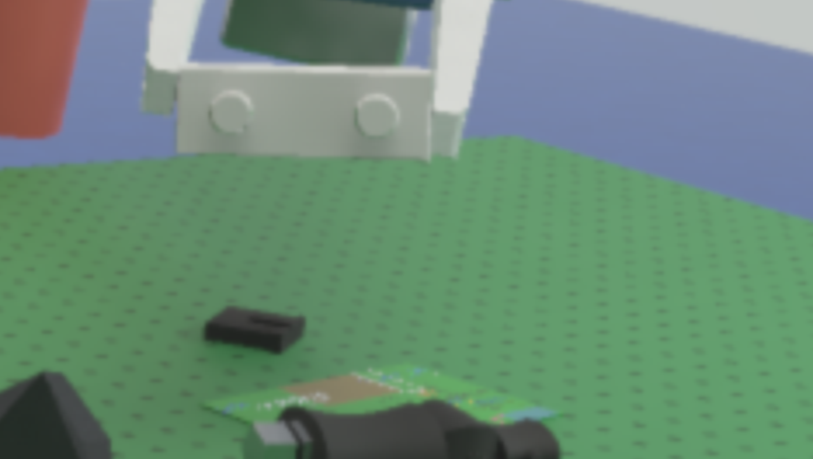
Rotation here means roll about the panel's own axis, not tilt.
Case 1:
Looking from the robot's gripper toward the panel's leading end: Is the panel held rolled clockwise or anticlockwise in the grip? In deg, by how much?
Clockwise, 7°
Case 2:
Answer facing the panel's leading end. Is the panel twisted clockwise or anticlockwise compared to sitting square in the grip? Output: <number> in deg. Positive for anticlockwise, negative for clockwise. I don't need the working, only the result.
7
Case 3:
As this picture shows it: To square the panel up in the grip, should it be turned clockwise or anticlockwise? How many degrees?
Clockwise, 7°
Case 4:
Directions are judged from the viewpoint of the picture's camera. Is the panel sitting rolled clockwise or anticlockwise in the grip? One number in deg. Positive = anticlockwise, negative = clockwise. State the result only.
7
